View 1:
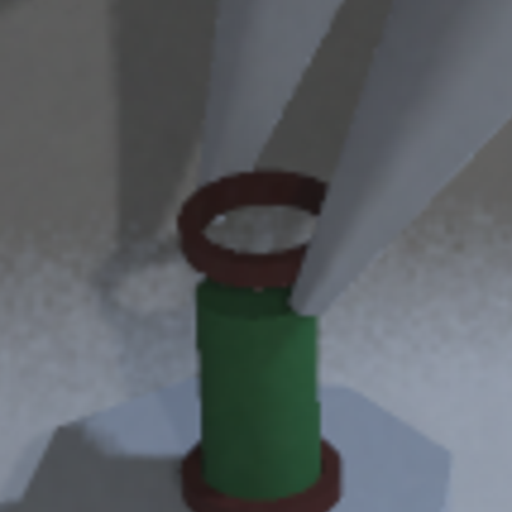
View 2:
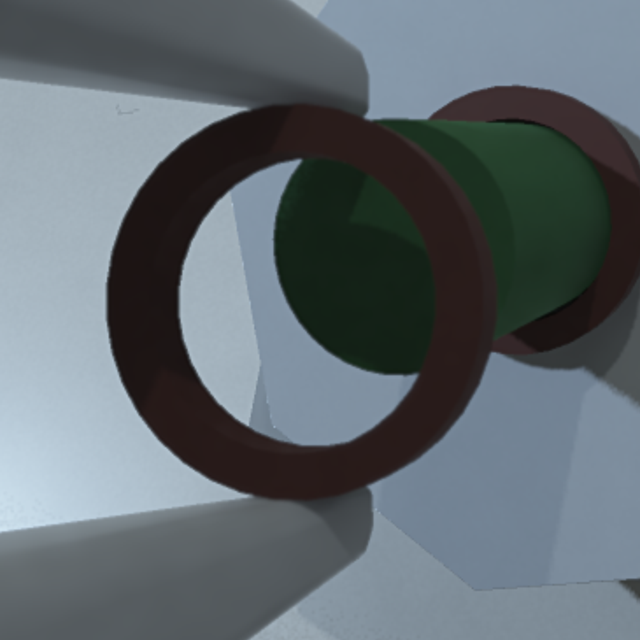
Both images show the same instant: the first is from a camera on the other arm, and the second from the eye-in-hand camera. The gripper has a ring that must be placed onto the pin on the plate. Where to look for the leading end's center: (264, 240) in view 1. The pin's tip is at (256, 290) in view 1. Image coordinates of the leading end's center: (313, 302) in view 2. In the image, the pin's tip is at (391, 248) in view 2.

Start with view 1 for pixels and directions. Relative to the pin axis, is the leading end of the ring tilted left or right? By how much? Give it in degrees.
right, 1°

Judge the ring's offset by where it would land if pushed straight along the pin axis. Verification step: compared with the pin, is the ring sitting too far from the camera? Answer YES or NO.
YES

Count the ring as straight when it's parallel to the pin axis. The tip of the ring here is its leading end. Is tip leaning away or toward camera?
away

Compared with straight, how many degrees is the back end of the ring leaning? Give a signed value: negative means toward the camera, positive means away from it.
-8°

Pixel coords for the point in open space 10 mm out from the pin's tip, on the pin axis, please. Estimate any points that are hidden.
(254, 233)

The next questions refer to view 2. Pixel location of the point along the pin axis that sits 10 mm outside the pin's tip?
(337, 260)

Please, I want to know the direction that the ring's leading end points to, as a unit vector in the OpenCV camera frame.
[0.17, 0.00, 0.98]

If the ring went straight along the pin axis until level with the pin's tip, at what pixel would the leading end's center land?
(350, 291)

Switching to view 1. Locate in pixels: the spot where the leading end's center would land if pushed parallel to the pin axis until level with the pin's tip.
(265, 277)

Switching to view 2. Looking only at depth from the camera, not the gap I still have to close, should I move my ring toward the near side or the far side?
Toward the near side.

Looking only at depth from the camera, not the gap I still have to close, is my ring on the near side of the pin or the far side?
It's on the far side.
